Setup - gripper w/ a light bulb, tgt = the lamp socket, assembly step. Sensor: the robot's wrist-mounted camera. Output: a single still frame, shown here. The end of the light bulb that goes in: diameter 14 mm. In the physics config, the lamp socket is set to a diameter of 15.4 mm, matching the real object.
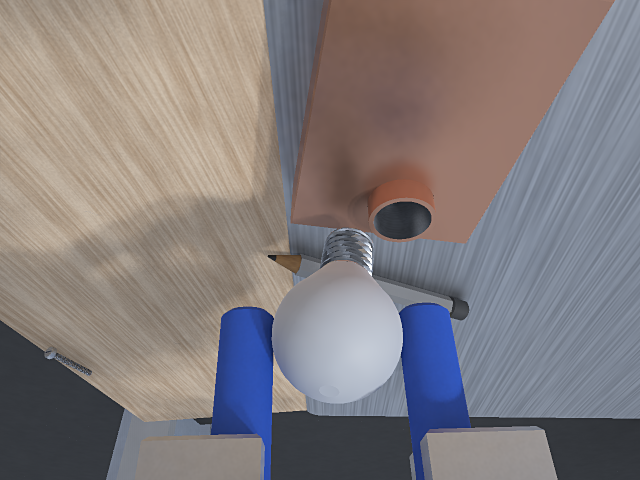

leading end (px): (349, 245)
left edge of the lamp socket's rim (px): (373, 223)
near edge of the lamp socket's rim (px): (402, 201)
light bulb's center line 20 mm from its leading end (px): (342, 298)
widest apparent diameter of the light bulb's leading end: 49 px
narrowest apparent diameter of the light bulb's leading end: 36 px
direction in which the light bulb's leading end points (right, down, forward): [0.13, -0.64, 0.75]
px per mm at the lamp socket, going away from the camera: 2.5
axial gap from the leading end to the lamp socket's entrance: 3 mm
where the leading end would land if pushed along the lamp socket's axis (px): (349, 237)
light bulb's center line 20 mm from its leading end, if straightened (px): (351, 307)
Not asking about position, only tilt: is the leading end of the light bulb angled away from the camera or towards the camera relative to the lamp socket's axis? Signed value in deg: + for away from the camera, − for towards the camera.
11
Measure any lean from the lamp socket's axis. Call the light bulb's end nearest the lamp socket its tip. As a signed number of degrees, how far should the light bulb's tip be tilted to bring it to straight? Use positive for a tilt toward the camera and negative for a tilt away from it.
+11°
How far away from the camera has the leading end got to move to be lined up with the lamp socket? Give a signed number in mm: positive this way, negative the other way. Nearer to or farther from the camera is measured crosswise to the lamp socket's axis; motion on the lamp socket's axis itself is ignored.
-5
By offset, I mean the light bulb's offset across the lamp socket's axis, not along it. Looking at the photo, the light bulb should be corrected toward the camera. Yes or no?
Yes
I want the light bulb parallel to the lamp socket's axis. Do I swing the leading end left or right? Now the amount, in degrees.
5° left
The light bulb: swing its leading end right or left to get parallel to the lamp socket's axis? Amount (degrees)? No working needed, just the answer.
5° left
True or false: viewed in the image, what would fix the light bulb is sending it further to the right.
True
